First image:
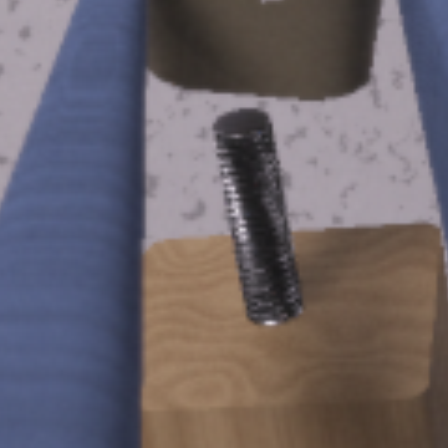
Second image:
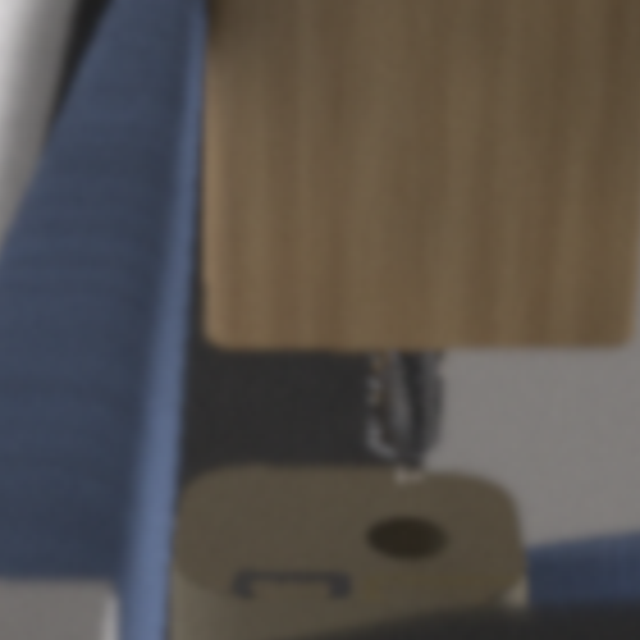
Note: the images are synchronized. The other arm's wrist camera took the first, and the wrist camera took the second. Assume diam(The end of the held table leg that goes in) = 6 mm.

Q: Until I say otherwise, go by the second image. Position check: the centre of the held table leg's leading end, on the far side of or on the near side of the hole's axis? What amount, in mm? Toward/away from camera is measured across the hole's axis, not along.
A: far side, 2.9 mm
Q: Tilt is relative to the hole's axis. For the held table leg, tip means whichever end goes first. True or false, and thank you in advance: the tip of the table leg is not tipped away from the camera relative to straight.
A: False
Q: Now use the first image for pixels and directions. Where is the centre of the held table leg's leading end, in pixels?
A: [241, 121]
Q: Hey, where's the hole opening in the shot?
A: [274, 52]
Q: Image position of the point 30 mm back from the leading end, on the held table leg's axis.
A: [288, 388]
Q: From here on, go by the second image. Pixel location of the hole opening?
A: [407, 537]
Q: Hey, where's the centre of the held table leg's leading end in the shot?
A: [406, 438]
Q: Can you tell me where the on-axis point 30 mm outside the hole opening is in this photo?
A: [417, 200]
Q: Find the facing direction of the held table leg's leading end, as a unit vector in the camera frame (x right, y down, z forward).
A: [-0.02, 0.90, 0.44]
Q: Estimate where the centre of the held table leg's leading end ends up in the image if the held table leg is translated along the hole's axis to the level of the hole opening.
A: [403, 519]
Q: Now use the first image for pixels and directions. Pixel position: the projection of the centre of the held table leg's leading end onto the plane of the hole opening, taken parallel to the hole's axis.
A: [243, 49]
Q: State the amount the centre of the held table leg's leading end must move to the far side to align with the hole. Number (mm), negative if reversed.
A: -0.5
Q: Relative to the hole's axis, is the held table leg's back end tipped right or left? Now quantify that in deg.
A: right, 11°
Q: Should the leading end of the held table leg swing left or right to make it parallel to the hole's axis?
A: right
